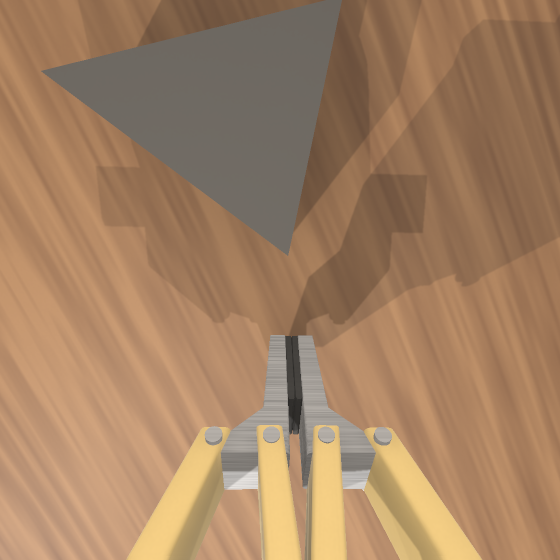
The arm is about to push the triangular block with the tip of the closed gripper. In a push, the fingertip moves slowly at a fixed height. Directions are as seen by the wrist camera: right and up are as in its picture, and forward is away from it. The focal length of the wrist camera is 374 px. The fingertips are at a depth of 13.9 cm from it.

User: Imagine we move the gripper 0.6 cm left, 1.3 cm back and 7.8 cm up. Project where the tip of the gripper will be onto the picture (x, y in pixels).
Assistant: (272, 130)

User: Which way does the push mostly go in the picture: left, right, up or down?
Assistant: up

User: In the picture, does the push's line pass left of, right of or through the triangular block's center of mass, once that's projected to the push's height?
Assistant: Right of it

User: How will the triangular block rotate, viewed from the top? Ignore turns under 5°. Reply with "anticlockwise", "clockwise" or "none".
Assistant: anticlockwise
